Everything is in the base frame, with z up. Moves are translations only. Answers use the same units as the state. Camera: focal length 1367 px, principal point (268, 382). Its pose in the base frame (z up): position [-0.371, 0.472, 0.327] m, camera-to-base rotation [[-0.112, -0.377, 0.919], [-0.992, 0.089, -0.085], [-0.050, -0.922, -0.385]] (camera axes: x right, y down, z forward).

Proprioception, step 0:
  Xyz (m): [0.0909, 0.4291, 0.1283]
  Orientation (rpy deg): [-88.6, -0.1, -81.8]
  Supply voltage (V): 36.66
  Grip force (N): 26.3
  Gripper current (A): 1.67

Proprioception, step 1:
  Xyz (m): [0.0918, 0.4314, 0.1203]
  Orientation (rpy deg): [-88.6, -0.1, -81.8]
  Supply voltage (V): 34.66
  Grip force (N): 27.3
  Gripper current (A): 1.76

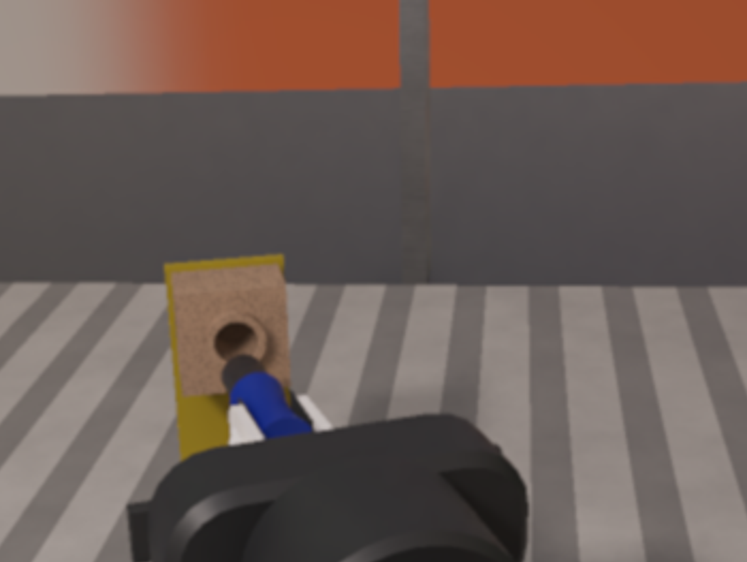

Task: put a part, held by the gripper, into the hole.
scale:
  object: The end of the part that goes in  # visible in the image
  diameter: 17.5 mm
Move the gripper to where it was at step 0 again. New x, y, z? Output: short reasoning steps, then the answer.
Now at [0.0918, 0.4314, 0.1203]
Move by [-0.0009, -0.0023, 0.0080]
x: 0.0918 - 0.0009 = 0.0909
y: 0.4314 - 0.0023 = 0.4291
z: 0.1203 + 0.0080 = 0.1283
So: [0.0909, 0.4291, 0.1283]
